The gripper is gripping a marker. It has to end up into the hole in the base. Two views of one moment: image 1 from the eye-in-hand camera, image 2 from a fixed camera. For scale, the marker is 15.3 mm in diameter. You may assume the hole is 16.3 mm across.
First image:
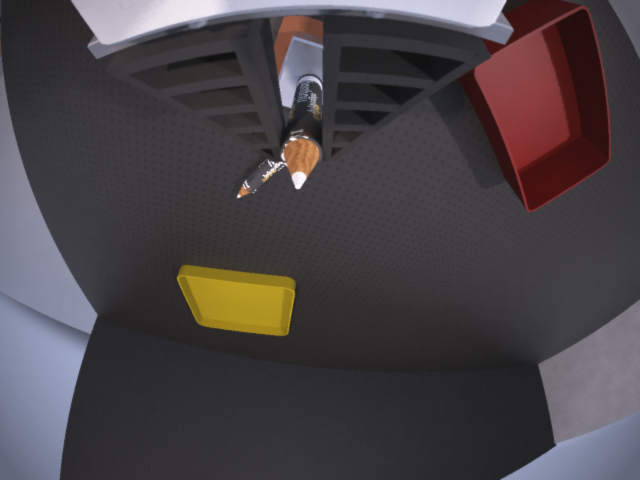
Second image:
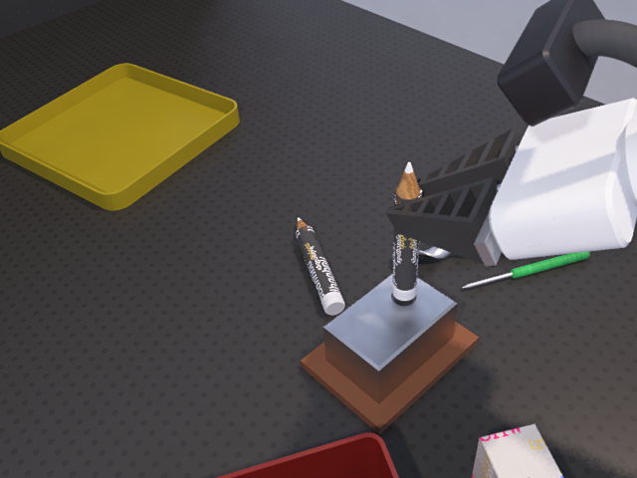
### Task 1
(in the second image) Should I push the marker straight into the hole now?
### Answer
Yes. It's lined up and straight, so slide it straight in.
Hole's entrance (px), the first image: (309, 85)
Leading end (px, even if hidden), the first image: (309, 87)
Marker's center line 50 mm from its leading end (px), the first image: (305, 118)
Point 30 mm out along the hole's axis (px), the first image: (307, 101)
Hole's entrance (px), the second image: (403, 296)
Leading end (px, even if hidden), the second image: (404, 292)
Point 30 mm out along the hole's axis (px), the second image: (405, 263)
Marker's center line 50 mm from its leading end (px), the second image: (406, 235)
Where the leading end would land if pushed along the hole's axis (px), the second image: (404, 296)
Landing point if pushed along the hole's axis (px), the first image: (309, 85)
